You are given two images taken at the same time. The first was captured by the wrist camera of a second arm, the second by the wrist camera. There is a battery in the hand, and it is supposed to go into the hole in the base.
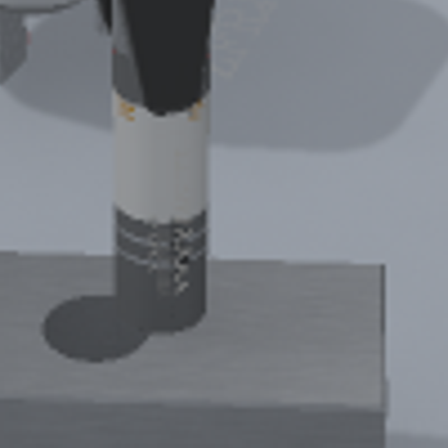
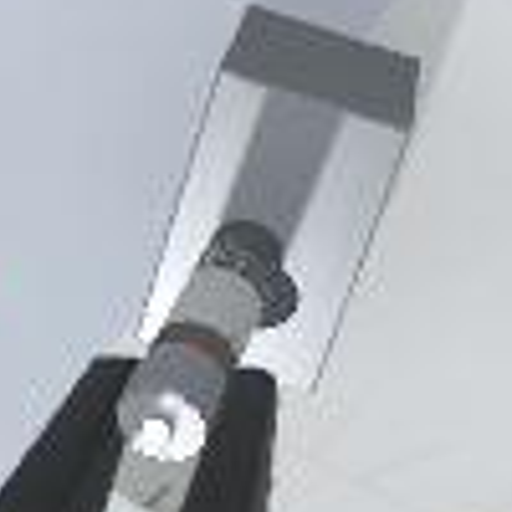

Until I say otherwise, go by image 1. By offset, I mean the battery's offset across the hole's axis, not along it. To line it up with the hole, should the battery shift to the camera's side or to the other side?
the camera's side

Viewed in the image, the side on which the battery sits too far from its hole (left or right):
Right

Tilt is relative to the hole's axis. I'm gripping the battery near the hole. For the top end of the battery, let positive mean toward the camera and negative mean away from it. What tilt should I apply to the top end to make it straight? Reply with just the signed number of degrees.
4

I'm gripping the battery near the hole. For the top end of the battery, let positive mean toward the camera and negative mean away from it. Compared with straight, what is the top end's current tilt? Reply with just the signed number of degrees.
-4

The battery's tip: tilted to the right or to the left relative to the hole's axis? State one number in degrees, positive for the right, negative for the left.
-1
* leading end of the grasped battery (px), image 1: (160, 310)
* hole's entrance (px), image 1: (96, 328)
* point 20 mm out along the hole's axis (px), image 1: (90, 181)
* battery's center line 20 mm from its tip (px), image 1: (161, 156)
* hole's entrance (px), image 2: (255, 294)
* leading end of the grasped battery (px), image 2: (247, 250)
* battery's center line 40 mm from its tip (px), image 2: (169, 406)
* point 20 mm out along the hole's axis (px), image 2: (232, 372)
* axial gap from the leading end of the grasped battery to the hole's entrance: 0.5 mm
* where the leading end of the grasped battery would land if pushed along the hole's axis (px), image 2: (248, 249)
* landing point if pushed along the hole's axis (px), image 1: (160, 314)
